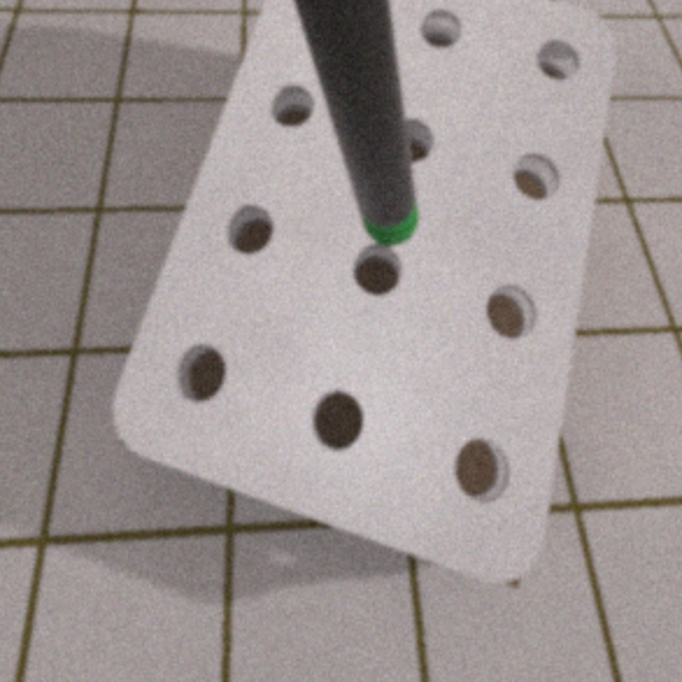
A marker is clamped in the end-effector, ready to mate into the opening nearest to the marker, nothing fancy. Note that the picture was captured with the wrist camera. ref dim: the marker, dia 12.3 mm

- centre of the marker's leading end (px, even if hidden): (390, 218)
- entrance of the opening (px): (377, 269)
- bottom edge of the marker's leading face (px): (391, 242)
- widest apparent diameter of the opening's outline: 52 px
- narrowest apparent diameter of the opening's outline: 48 px
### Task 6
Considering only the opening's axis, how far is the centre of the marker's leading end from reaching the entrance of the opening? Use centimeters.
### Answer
Unclear when looking along the axis: about 4.80 to 7.50 cm. A look from the side would help.
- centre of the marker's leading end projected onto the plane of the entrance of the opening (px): (384, 265)
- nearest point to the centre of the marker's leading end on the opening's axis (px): (381, 223)
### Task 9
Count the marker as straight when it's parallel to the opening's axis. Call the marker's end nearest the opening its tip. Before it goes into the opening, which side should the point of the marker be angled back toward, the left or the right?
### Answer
It should be angled back toward the left.
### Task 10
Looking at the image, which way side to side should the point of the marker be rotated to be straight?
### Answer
Left
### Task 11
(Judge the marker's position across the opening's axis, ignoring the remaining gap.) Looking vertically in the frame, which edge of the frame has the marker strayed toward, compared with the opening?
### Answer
The top edge
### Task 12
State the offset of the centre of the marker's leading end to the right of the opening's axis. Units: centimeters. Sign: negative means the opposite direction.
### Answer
0.20
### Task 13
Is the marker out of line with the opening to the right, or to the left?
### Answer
right
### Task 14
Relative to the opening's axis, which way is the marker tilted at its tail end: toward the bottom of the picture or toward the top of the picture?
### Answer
up
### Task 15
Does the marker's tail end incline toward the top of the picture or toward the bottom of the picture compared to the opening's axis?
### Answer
up
